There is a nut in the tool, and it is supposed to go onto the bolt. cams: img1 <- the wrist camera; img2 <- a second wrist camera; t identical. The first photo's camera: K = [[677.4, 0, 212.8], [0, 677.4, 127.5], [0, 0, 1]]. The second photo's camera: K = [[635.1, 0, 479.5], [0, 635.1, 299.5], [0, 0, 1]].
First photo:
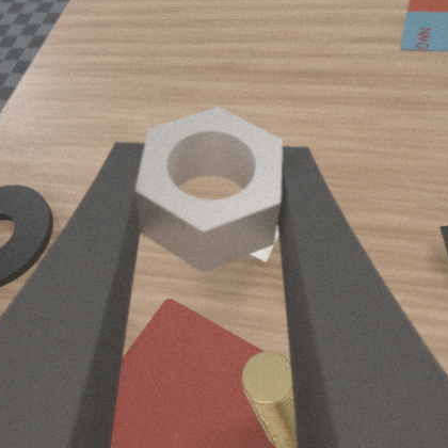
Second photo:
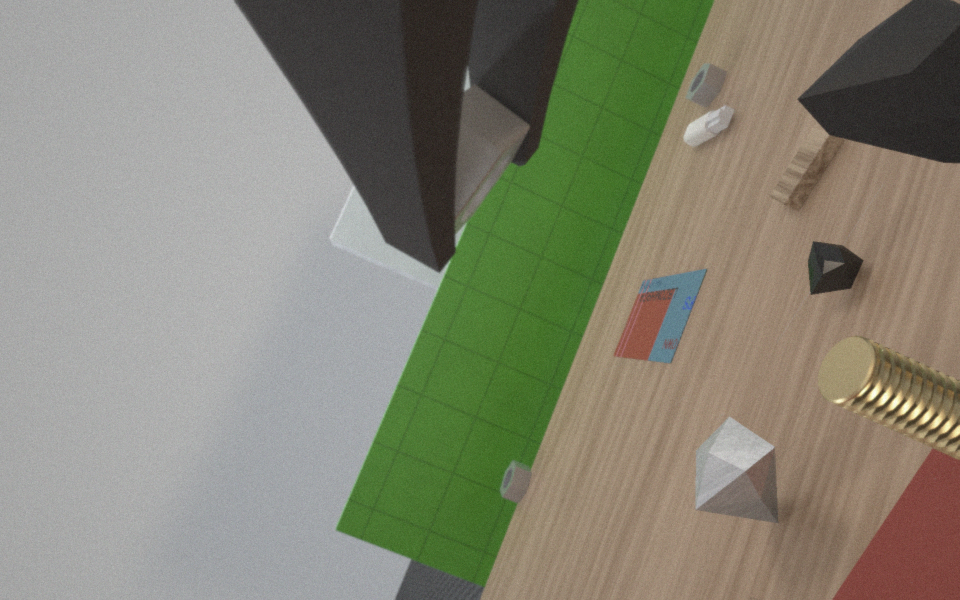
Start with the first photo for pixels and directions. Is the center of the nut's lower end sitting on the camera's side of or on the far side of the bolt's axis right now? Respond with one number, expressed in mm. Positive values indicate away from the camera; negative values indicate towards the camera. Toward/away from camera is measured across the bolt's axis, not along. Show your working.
The first photo: leading end at (210, 208), bolt at (267, 376)
The second photo: leading end at (485, 188), bolt at (843, 368)
Let g be the gap along the axis, d the offset away from the first photo's camera, and s the offset to the right in the first photo
s ≈ 3.0 mm
In the first photo it looks 32.7 mm out along the axis: 0.4 g + 0.91 d - 0.02 s = 32.7
In the second photo it looks 69.6 mm out along the axis: 0.81 g + 0.37 d + 0.45 s = 69.6
Solving: g = 84.9 mm, d = -1.3 mm
Answer: -1.3

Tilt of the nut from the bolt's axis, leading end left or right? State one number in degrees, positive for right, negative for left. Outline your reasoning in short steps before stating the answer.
Leading end at (210, 208)
10 mm back along its center line: (211, 176)
If it were straight, that would be at (197, 177)
The difference has a component of 12.6 px right
At about 5.36 px/mm, that's 12.6 / 5.36 = 2.4 mm
Its rear end leans asin(2.4 / 10) = 14° that way, so its leading end points left
Answer: -14
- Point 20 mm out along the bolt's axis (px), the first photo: (254, 346)
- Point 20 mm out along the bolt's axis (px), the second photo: (762, 331)
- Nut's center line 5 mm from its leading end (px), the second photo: (465, 173)
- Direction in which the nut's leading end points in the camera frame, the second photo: [0.80, 0.60, 0.01]
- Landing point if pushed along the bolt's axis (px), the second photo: (847, 353)
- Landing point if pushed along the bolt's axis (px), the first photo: (278, 376)

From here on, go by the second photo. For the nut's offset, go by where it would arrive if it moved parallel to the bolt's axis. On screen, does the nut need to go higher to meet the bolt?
No

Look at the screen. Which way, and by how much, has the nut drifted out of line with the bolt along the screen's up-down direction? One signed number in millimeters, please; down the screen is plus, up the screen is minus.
-3.1 mm
